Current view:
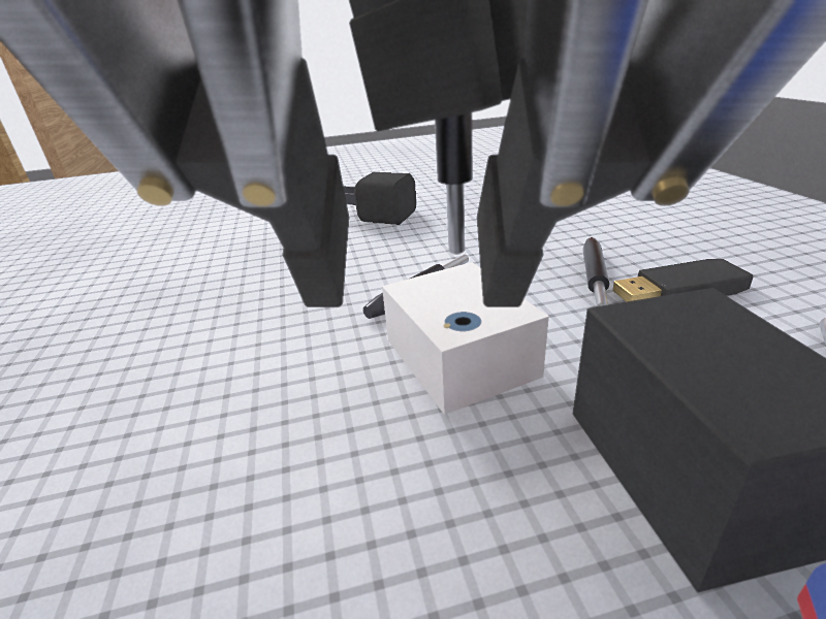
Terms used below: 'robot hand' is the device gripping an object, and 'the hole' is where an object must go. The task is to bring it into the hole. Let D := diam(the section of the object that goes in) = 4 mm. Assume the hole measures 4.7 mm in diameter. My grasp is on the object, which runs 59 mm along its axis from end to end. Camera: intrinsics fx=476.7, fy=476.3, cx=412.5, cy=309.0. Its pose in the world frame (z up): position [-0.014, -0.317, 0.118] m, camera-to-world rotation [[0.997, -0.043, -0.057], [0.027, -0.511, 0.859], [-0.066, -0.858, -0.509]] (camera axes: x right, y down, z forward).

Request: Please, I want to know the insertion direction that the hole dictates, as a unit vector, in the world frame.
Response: [0.00, 0.00, -1.00]
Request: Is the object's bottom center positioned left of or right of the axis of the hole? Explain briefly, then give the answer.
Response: Bottom at (456, 252), hole at (462, 321)
Gap along the axis ≈ 24.5 mm
Pushed straight in, it lands at (458, 335)
Its miss has a component of 4.6 px left
Scale that way ≈ 3.64 px/mm
Offset = 4.6 / 3.64 = 1.3 mm
Answer: left
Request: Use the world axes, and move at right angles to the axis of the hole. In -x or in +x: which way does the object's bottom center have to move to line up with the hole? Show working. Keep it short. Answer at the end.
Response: Move right ≈ 1.3 mm, along [1.00, -0.05, 0.00]
Move away from the camera ≈ 7.2 mm, along [0.05, 1.00, 0.00]
x: 1.3 × 1.0 + 7.2 × 0.05 = 1.7 mm
Answer: +x
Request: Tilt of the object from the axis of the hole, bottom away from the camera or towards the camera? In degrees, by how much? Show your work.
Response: If it were straight, the object would be seen about 66° from end-on
It's seen about 64° from end-on
Its top leans 66 - 64 = 2° towards the camera, so its bottom points away from the camera
Answer: 2 degrees away
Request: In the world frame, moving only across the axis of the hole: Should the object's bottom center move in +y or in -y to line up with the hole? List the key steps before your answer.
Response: Move right ≈ 1.3 mm, along [1.00, -0.05, 0.00]
Move away from the camera ≈ 7.2 mm, along [0.05, 1.00, 0.00]
y: 1.3 × -0.05 + 7.2 × 1.0 = 7.1 mm
Answer: +y
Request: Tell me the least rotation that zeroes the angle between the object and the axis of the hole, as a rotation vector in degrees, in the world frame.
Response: [-2, 0, 0]
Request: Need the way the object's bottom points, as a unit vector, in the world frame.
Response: [0.01, 0.03, -1.00]
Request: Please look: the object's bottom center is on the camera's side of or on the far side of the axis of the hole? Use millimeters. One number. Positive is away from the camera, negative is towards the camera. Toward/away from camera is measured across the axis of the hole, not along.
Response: -7.2
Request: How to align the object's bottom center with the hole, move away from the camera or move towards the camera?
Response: away
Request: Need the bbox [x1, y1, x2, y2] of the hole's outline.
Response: [454, 317, 471, 325]
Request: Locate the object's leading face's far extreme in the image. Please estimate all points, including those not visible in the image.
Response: (456, 249)
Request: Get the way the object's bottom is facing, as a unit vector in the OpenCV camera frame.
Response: [0.07, 0.84, 0.53]
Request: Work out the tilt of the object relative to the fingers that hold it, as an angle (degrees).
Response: 12
